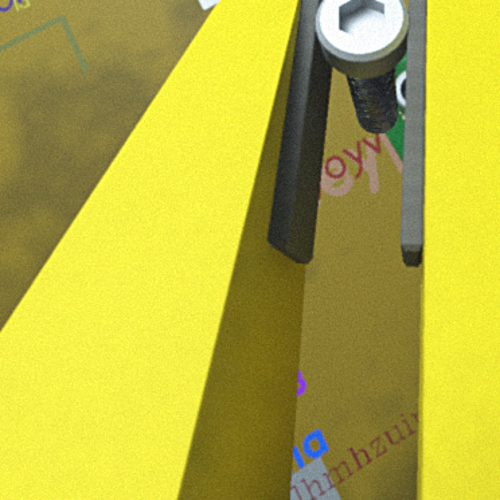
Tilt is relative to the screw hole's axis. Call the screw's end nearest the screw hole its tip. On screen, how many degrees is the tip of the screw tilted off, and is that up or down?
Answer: 15°, down

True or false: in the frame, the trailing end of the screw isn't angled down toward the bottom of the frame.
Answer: True

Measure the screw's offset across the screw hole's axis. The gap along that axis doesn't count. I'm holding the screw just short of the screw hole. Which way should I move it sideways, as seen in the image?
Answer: Right.

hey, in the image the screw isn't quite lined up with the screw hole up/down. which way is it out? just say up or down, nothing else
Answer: down

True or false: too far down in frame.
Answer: True

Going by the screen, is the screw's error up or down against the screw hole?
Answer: The error is down on the screen.
